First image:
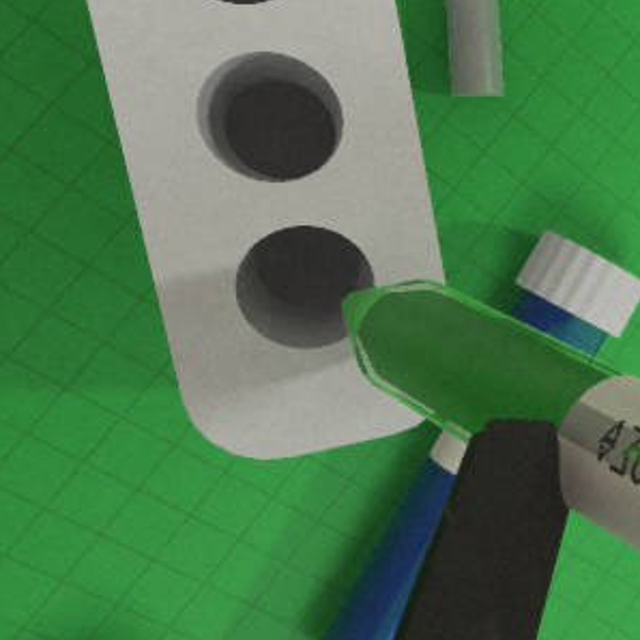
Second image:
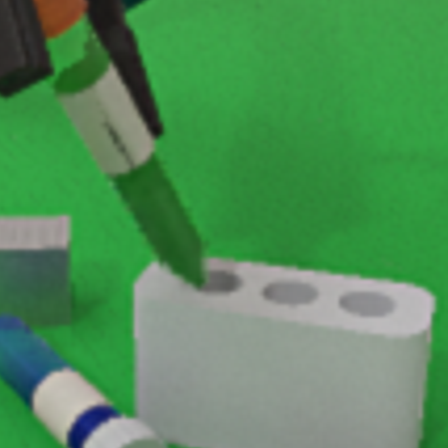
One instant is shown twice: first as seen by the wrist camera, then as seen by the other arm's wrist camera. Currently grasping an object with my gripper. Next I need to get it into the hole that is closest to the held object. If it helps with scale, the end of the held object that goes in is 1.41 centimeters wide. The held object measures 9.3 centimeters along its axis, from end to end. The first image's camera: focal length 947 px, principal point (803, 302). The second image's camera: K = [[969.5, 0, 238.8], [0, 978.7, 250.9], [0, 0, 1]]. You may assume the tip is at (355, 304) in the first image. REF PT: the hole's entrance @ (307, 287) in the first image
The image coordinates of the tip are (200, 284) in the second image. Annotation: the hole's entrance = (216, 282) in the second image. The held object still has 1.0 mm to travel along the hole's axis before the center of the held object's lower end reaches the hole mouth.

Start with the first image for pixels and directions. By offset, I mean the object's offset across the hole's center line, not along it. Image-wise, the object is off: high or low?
Low
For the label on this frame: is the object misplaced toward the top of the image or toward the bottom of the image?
Bottom
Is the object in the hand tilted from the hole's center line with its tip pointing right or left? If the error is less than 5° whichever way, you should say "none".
Left
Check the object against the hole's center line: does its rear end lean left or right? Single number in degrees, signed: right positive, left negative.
26
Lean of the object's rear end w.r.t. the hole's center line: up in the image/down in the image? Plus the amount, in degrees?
13° down
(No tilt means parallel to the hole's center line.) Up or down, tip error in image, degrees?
Up 13°
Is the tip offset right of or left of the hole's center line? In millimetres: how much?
5.2 mm right
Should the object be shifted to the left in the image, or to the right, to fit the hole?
It should be shifted to the left.
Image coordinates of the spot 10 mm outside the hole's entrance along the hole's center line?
(307, 297)
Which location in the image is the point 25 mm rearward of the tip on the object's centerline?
(476, 371)
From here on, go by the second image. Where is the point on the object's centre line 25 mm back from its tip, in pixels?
(162, 217)
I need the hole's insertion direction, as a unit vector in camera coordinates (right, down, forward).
[-0.02, 0.92, 0.39]
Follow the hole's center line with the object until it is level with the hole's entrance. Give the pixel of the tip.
(200, 287)
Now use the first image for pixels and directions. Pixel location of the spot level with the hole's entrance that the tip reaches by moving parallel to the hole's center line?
(354, 303)
